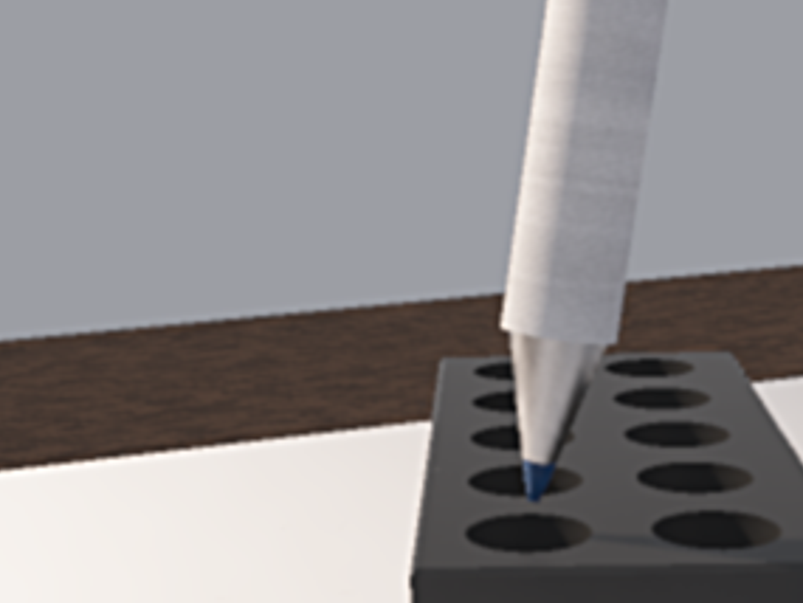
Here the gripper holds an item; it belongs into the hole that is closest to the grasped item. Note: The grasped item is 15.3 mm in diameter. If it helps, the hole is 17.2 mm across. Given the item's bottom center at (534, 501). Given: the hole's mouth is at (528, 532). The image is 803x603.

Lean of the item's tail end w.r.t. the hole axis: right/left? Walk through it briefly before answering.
Bottom at (534, 501)
50 mm back along its center line: (588, 129)
If it were straight, that would be at (526, 127)
The difference has a component of 63.1 px right
At about 7.74 px/mm, that's 63.1 / 7.74 = 8.2 mm
Its tail end leans asin(8.2 / 50) = 9° that way, so its bottom points left
Answer: right
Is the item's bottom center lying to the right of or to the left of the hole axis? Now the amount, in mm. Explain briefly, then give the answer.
Bottom at (534, 501), hole at (528, 532)
Gap along the axis ≈ 4.2 mm
Pushed straight in, it lands at (534, 531)
Its miss has a component of 6.1 px right
Scale that way ≈ 7.45 px/mm
Offset = 6.1 / 7.45 = 0.8 mm
Answer: right, 0.8 mm
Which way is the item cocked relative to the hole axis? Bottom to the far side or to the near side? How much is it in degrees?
near side, 5°
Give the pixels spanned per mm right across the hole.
7.5
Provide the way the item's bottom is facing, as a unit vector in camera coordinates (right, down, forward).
[-0.13, 0.98, 0.12]
